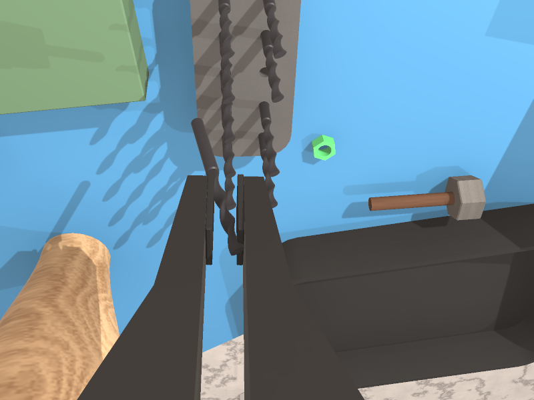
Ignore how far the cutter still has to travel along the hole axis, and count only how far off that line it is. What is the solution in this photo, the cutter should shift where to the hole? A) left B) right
B
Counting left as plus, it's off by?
24.6 mm
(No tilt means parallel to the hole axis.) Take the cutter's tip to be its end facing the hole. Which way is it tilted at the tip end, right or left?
left
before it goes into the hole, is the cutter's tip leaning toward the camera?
yes
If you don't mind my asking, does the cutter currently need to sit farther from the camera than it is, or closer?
farther
